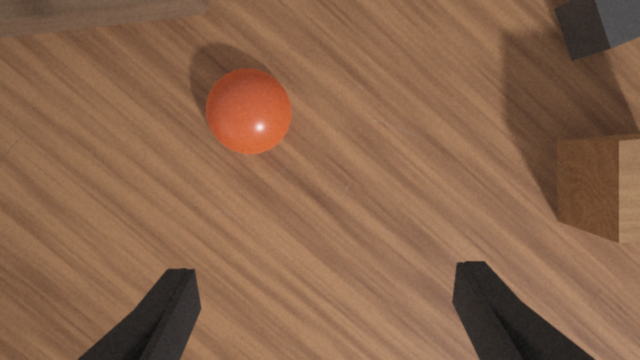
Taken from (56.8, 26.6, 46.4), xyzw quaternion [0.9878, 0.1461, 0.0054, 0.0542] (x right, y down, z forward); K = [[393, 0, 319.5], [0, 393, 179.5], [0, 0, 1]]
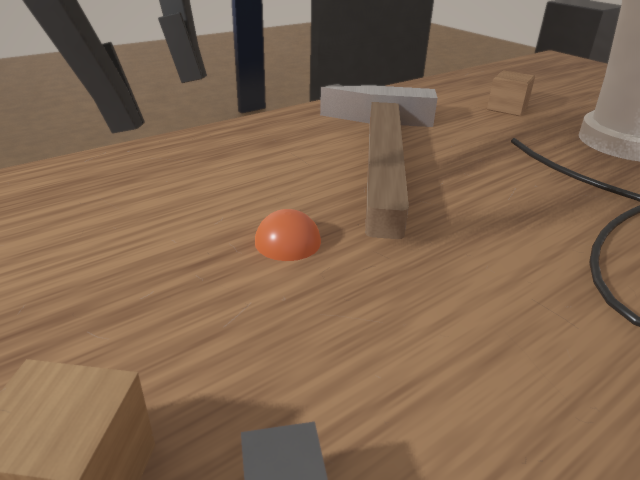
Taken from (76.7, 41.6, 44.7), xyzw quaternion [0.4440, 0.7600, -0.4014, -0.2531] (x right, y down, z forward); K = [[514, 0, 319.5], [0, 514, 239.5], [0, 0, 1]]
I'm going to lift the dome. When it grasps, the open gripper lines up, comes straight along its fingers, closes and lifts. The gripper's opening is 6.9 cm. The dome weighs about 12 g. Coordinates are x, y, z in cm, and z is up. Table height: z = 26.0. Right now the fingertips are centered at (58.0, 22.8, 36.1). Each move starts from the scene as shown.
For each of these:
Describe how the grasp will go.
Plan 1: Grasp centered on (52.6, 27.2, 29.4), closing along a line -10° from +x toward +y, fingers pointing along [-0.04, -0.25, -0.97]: The fingers miss it, and close on air.
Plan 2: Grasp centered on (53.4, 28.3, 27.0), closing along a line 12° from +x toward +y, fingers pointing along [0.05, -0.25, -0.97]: It slips out of the fingers as they lift.
